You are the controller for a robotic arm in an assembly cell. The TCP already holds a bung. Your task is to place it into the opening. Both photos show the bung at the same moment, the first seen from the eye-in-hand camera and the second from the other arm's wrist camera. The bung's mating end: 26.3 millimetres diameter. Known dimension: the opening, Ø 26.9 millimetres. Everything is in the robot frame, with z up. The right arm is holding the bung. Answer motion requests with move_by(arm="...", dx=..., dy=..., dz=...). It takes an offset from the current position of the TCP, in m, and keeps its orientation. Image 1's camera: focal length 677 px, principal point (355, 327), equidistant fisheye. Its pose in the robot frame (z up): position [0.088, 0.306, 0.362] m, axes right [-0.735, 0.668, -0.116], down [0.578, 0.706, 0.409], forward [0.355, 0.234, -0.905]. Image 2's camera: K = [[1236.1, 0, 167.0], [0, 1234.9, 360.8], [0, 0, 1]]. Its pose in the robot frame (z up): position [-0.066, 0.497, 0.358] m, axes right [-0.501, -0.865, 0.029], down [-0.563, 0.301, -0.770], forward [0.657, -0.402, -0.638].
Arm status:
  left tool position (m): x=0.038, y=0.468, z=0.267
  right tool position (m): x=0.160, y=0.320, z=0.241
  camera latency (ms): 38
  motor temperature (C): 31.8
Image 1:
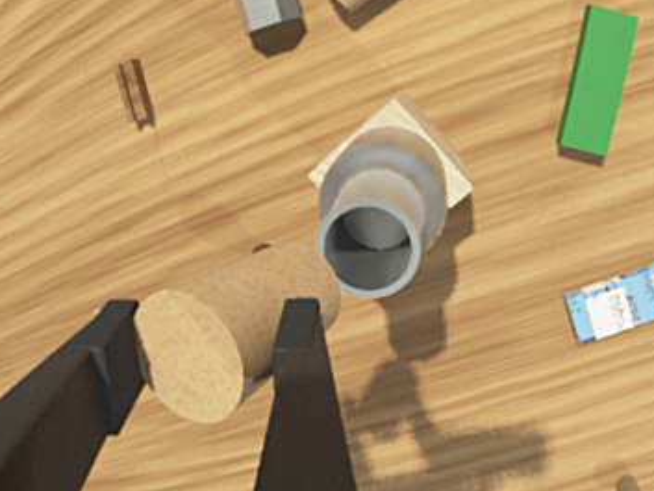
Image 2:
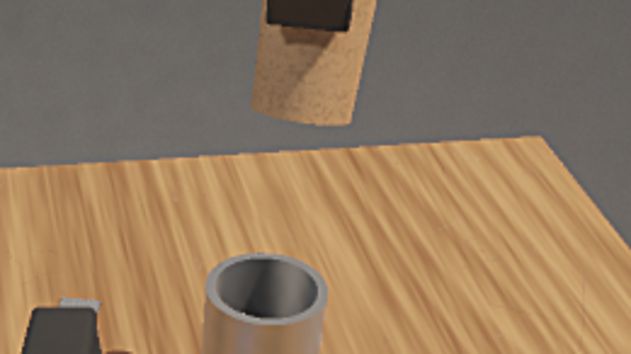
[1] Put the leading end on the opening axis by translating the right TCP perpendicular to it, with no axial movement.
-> move_by(arm="right", dx=-0.008, dy=0.011, dz=0.000)
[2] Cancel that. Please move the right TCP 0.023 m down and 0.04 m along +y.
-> move_by(arm="right", dx=0.000, dy=0.040, dz=-0.023)
